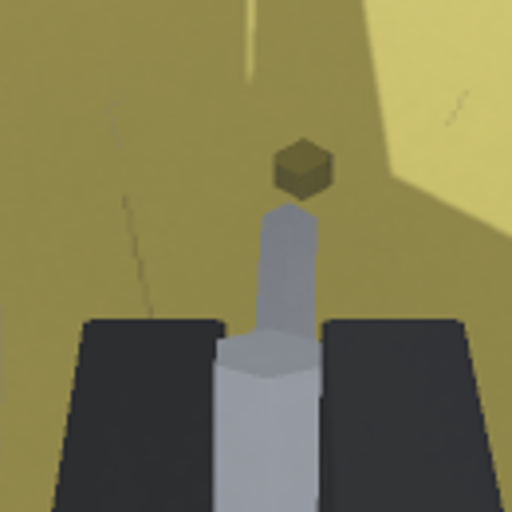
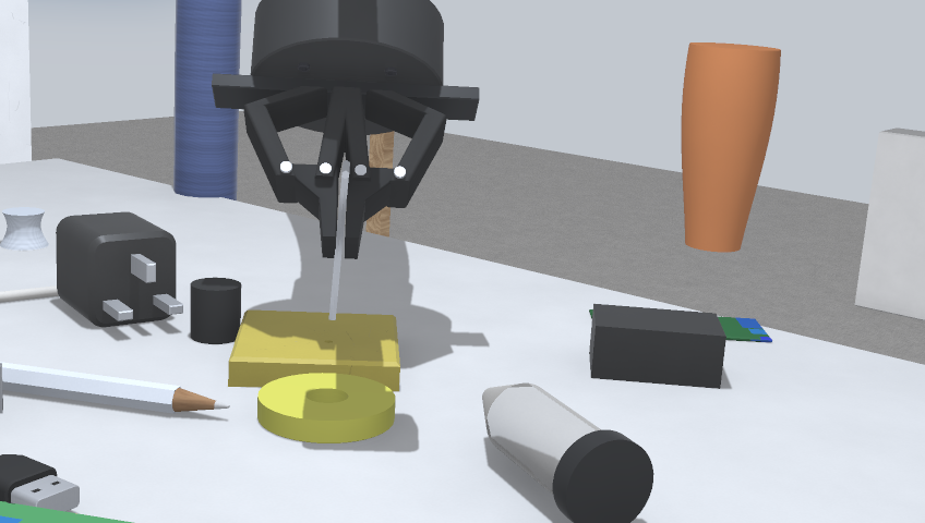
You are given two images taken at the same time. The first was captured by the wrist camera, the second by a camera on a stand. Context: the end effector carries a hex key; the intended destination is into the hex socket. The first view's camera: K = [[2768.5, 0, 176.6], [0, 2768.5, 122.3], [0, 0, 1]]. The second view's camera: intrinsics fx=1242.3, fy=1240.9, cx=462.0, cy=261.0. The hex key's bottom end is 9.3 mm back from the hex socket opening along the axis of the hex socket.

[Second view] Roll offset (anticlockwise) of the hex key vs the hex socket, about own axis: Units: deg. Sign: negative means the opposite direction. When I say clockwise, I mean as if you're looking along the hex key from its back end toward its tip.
0

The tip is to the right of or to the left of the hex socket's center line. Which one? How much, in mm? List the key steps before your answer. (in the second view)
Tip at x=332, y=319, hex socket at x=328, y=341
Gap along the axis ≈ 9.3 mm
Pushed straight in, it lands at x=331, y=342
Its miss has a component of 2.8 px to the right
Scale that way ≈ 2.55 px/mm
Offset = 2.8 / 2.55 = 1.1 mm
Final answer: Right, 1.1 mm
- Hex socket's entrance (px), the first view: x=303, y=169
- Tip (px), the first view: x=288, y=229
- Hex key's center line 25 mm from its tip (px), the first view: x=280, y=458
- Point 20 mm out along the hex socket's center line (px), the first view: x=321, y=325
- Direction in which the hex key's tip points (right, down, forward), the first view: [0.05, -0.34, 0.94]
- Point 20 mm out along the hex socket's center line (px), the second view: x=330, y=292
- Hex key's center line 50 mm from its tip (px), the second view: x=343, y=195
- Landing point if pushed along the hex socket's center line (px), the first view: x=282, y=163
